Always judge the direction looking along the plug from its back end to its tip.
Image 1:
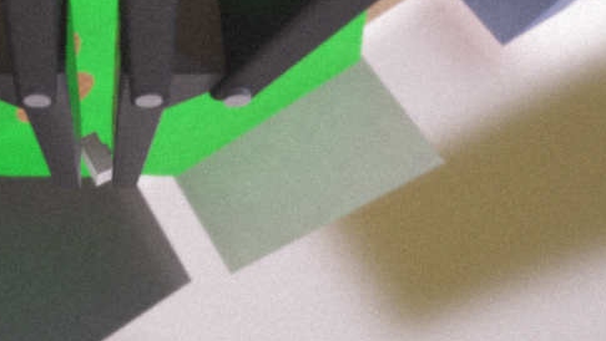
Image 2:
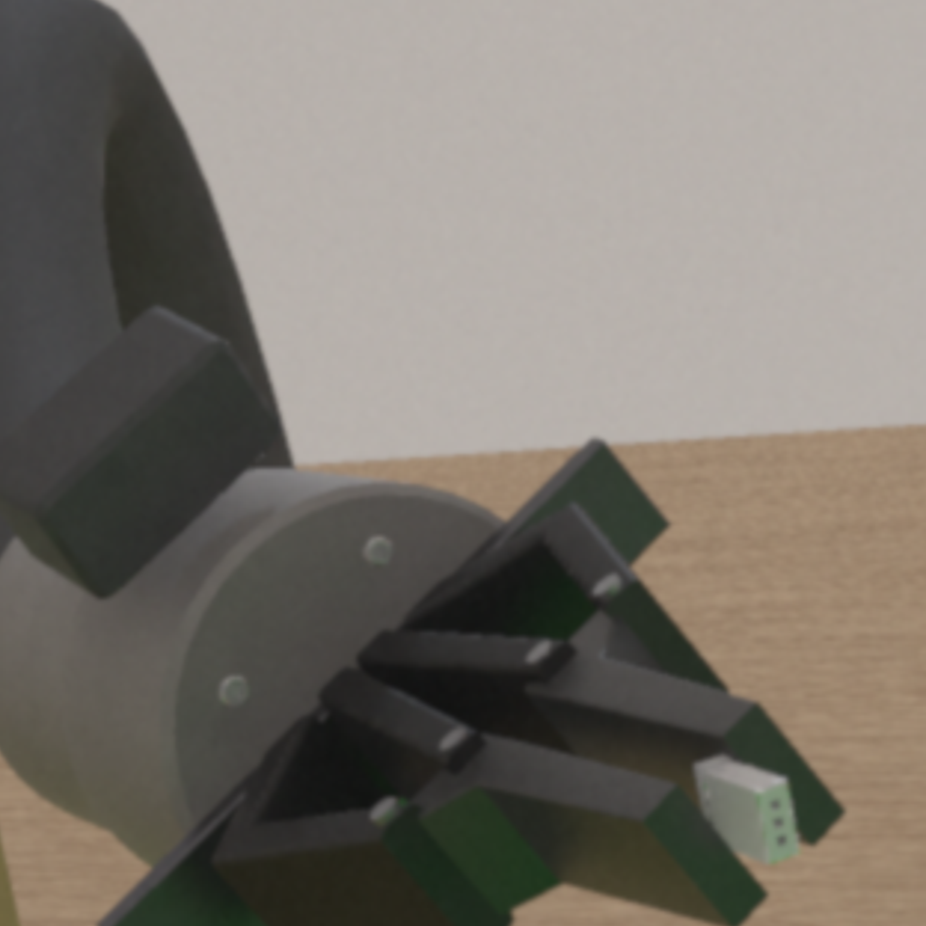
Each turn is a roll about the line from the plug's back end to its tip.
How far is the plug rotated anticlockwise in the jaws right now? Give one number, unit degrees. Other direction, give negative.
28
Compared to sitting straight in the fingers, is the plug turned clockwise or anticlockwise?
anticlockwise
